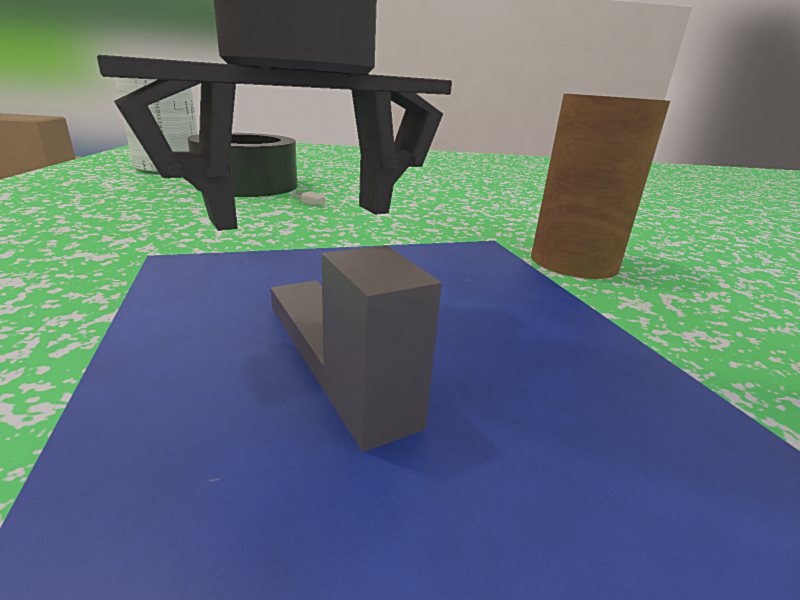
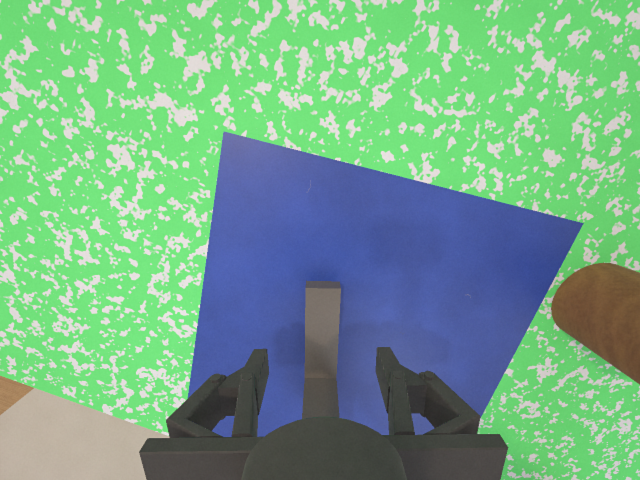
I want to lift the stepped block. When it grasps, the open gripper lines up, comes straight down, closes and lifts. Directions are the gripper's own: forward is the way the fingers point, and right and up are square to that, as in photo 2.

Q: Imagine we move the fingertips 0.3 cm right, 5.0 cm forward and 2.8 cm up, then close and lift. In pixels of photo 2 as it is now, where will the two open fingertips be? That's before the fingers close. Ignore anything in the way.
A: (281, 279) and (367, 278)

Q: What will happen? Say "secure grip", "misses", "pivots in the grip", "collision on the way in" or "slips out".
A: secure grip
